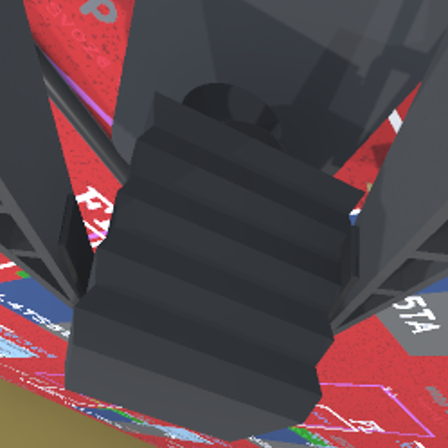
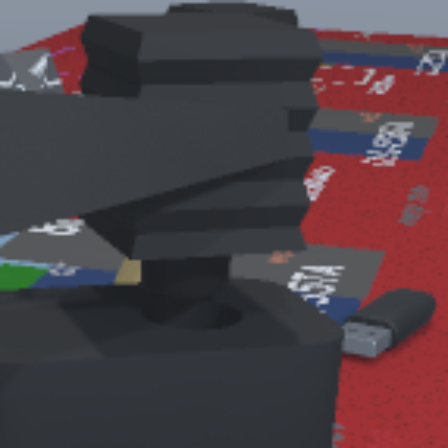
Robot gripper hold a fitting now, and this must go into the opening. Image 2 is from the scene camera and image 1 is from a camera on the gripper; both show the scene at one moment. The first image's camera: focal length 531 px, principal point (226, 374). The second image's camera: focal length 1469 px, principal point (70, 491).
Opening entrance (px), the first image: (230, 127)
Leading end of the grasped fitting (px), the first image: (243, 154)
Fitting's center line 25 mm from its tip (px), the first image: (213, 256)
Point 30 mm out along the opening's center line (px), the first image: (189, 246)
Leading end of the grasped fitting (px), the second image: (184, 286)
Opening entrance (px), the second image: (191, 313)
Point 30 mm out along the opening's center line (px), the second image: (200, 178)
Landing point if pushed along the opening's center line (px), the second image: (183, 307)
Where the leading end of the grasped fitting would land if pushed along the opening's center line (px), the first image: (249, 136)
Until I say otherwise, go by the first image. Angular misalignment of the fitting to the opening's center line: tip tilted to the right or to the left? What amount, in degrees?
1.4 degrees left
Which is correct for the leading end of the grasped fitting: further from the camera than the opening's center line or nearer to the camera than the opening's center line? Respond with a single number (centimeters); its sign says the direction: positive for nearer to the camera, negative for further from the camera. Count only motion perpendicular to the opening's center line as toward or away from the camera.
-0.02
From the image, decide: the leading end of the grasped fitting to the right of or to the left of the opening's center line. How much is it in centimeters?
0.44 cm right
